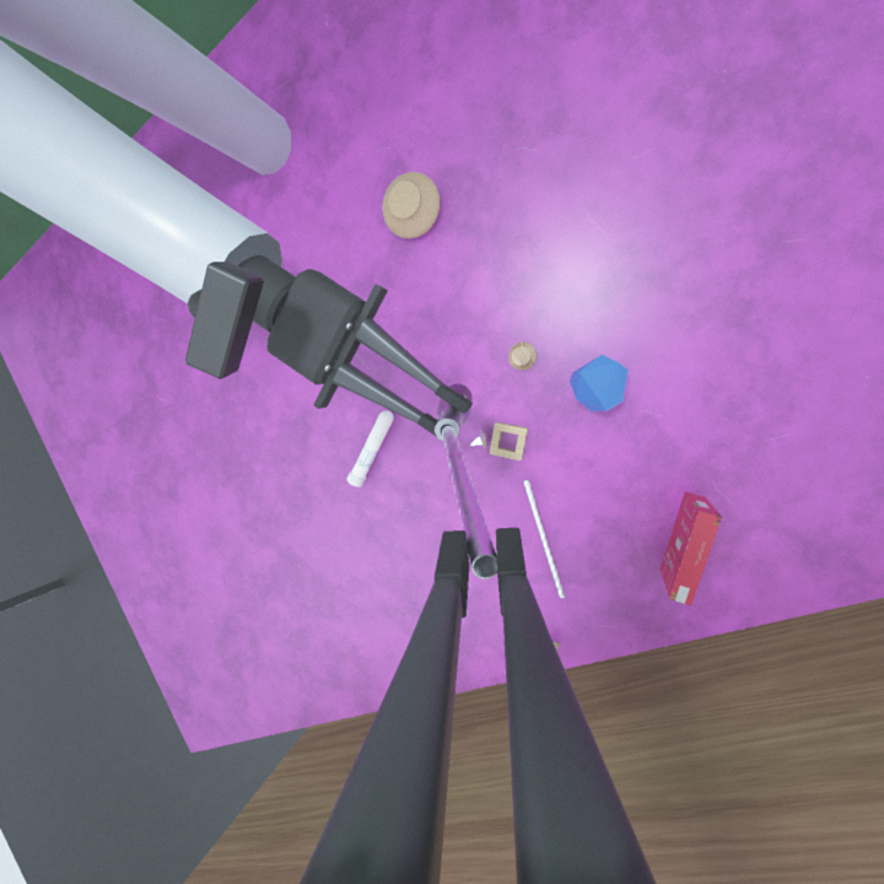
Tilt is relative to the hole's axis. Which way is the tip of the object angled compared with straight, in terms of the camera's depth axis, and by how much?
Away from the camera, 3°
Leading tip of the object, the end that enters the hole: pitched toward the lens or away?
Away
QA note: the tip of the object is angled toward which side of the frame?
Left
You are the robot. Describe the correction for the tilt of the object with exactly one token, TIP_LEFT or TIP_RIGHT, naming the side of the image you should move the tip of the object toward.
TIP_RIGHT
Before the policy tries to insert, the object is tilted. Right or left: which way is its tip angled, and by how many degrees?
Left, 8 degrees
